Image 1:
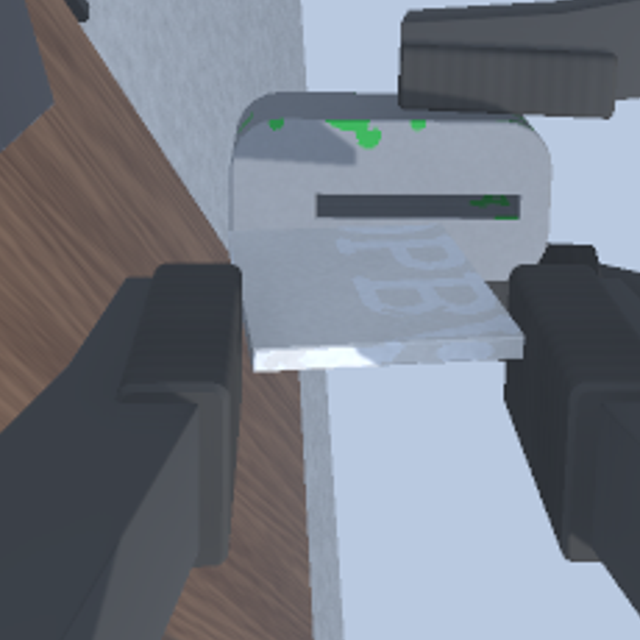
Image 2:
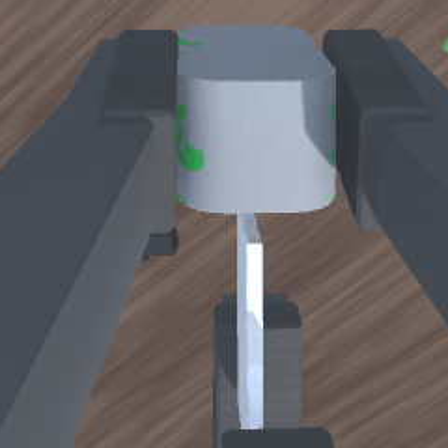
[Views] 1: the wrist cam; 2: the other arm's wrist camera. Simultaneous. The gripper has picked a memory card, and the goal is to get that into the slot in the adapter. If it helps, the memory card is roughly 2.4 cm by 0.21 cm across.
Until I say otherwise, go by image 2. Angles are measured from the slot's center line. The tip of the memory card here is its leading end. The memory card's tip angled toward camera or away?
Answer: away

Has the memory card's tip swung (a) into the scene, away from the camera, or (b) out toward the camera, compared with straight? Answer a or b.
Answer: a

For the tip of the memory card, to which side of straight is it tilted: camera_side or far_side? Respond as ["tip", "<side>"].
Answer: ["tip", "far_side"]

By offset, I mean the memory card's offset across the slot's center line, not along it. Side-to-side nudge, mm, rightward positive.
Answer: 0.8 mm

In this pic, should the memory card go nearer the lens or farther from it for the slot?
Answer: Nearer

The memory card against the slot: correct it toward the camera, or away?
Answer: toward the camera
